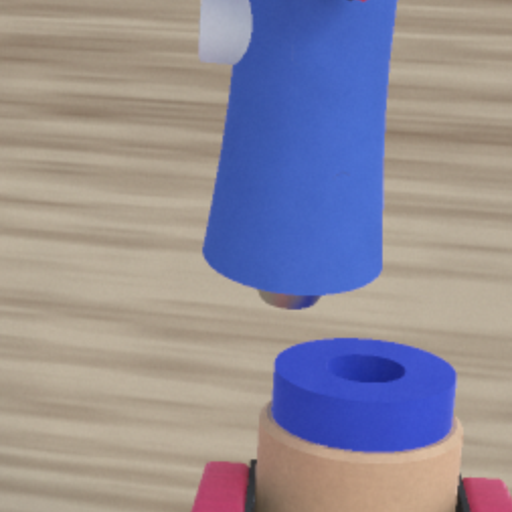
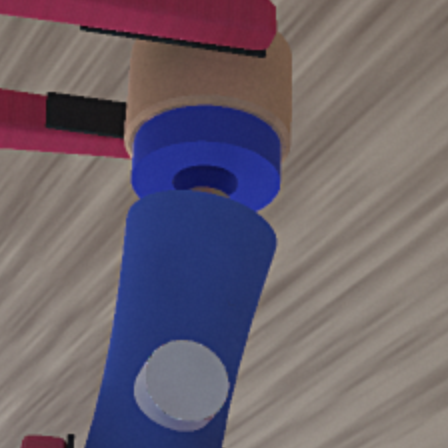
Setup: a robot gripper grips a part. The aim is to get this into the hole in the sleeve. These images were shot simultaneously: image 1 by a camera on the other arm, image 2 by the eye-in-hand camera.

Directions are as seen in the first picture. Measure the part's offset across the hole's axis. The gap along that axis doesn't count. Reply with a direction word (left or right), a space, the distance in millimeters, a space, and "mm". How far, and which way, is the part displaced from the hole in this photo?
left 10.0 mm
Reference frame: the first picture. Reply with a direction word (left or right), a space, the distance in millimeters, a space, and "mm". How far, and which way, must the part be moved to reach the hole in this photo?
right 10.0 mm
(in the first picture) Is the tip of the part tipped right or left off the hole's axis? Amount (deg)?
left, 2.0 degrees
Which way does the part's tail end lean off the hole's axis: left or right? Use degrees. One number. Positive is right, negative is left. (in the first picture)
2.0
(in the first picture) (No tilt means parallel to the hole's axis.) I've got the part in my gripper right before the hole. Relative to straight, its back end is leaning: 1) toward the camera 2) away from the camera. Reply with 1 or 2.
1
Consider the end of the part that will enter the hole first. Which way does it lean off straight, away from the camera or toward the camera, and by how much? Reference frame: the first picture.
Away from the camera, 8.1°
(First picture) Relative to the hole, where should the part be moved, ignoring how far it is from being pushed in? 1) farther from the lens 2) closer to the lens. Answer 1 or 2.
1
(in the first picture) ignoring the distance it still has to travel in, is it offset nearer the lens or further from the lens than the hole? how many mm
nearer the lens, 2.5 mm
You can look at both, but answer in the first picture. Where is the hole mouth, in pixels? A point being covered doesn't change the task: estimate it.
[365, 368]
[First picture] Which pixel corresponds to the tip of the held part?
[288, 296]
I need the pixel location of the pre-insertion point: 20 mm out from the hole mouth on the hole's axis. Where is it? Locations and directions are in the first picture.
[378, 213]
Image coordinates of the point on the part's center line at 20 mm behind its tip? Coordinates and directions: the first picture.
[303, 140]
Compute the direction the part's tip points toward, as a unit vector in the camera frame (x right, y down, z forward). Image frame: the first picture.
[-0.08, 0.89, 0.45]
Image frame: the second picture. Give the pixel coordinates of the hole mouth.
[205, 183]
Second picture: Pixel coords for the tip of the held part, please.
[208, 200]
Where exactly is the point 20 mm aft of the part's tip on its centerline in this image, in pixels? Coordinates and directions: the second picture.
[181, 321]
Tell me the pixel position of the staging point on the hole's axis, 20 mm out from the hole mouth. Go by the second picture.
[199, 298]
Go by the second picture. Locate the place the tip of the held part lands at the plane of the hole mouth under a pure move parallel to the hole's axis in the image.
[210, 145]
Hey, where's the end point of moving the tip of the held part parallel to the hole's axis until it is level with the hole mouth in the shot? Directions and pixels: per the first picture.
[284, 369]
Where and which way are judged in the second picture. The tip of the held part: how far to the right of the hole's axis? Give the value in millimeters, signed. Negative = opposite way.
0.5
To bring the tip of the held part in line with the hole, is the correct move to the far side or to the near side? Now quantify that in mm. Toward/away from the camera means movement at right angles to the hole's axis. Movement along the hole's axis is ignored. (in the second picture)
far side, 10.3 mm
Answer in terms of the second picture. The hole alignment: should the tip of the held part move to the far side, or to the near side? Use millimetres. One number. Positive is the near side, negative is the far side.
-10.3
